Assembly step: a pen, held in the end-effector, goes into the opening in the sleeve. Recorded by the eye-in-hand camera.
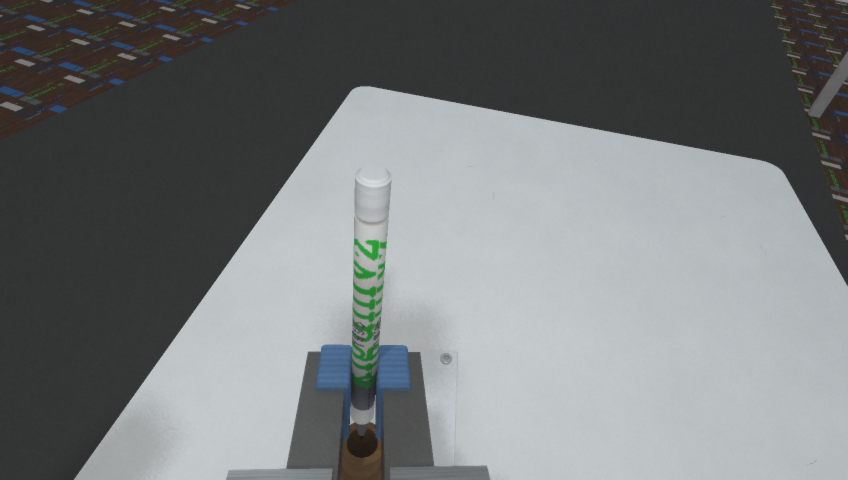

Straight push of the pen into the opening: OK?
Yes. It's lined up and straight, so push it straight in.

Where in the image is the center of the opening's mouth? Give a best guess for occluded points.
(362, 442)

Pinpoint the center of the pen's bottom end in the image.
(361, 438)

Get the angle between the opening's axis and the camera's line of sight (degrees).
26.3°

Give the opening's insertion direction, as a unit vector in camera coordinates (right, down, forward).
[-0.10, 0.74, 0.67]

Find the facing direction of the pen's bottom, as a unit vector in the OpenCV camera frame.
[-0.10, 0.74, 0.67]

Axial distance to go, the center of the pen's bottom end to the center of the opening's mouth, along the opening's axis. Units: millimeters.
2.3 mm

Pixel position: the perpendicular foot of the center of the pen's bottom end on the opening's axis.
(362, 438)

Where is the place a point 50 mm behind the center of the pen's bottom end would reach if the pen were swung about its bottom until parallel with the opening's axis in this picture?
(364, 348)

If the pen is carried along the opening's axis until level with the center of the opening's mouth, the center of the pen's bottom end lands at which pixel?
(361, 442)
